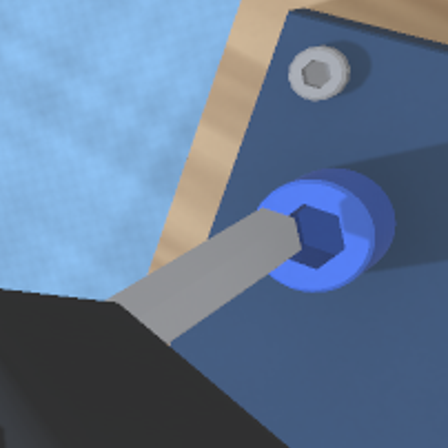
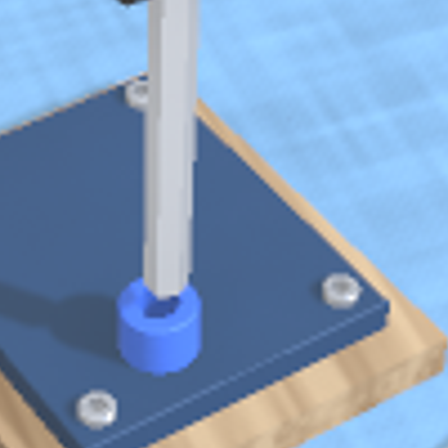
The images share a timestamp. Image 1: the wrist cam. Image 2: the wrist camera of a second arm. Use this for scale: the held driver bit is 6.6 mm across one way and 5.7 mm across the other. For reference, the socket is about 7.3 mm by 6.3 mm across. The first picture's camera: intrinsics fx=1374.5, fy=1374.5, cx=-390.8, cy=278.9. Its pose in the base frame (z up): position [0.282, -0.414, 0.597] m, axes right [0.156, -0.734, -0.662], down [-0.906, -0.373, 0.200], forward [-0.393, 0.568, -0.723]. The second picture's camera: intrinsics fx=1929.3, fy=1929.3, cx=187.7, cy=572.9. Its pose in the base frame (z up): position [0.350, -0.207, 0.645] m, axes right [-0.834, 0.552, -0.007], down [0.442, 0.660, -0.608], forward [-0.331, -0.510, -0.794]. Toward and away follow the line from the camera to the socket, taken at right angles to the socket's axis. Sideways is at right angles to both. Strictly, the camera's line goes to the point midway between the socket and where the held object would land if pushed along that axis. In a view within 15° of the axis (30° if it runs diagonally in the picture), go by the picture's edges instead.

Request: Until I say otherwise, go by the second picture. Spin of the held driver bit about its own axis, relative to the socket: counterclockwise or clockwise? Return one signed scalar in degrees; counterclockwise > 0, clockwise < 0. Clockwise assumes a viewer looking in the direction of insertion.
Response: 0
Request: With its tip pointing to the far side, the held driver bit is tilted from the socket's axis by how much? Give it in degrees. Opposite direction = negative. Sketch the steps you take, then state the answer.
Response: If it were straight, the held driver bit would be seen about 46° from end-on
It's seen about 47° from end-on
Its back end leans 47 - 46 = 1° to the far side, so its tip points to the near side
=> -1
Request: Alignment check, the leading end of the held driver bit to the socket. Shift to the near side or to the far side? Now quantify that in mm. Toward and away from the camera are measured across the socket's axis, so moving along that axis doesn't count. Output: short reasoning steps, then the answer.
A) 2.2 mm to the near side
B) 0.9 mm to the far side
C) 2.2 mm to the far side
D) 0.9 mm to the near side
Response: The second picture: tip at (166,285), socket at (158,302)
The first picture: tip at (270,237), socket at (310,236)
Let g be the gap along the axis, d the offset away from the second picture's camera, and s the offset to the right in the second picture
s ≈ 1.3 mm
In the second picture it looks 2.5 mm out along the axis: 0.71 g + 0.7 d = 2.5
In the first picture it looks -2.1 mm across the axis (down is positive): 1.0 d + 0.07 s = -2.1
Solving: g = 5.7 mm, d = -2.2 mm
=> C
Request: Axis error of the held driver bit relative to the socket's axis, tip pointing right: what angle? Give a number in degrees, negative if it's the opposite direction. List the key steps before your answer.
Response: Tip at (166,285)
30 mm back along its center line: (170,120)
If it were straight, that would be at (162,123)
The difference has a component of 8.2 px right
At about 7.41 px/mm, that's 8.2 / 7.41 = 1.1 mm
Its back end leans asin(1.1 / 30) = 2° that way, so its tip points left
=> -2
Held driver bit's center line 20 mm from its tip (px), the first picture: (200,281)
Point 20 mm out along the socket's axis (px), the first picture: (249,273)
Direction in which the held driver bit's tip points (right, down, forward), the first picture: [0.67, -0.24, 0.70]
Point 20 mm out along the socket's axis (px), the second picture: (155,201)
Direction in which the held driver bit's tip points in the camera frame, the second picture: [-0.03, 0.62, 0.78]
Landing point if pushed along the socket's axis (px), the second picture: (166,312)
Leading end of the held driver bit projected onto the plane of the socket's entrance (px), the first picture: (286,227)
